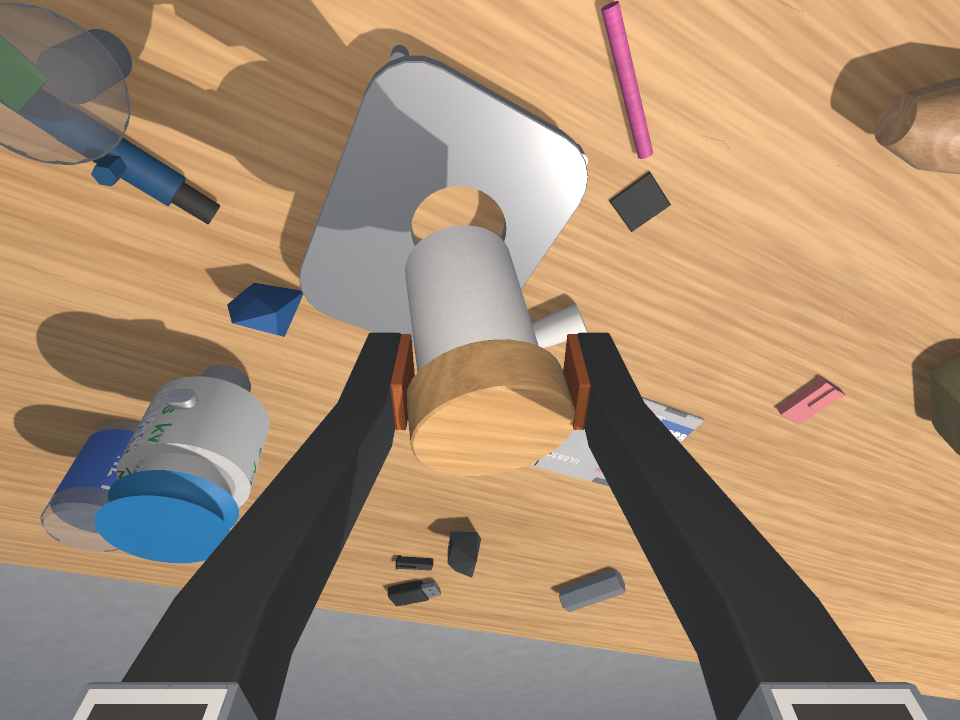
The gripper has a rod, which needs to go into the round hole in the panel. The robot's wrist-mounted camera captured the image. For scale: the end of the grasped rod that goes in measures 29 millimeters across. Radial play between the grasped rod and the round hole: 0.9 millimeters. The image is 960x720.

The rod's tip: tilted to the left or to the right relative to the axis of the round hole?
Left

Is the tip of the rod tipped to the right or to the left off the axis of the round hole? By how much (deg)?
6° left

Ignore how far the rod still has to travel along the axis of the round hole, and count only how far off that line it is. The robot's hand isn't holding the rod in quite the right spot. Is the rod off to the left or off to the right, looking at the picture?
It's off to the left.

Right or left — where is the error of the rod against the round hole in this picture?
Left

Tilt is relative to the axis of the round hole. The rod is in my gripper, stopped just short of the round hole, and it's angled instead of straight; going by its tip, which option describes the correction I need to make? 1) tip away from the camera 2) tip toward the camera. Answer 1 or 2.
1

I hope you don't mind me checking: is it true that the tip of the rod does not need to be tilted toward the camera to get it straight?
Yes

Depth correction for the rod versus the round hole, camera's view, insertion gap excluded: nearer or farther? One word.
farther

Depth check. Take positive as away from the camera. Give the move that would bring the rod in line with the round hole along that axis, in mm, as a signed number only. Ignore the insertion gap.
+7
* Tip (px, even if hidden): (457, 264)
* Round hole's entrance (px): (458, 231)
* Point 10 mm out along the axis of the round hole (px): (460, 247)
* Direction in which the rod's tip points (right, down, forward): [-0.17, -0.77, 0.61]
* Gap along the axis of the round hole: 30 mm
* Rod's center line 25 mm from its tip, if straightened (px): (461, 319)
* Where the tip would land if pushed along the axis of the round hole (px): (454, 213)
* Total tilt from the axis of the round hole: 12°
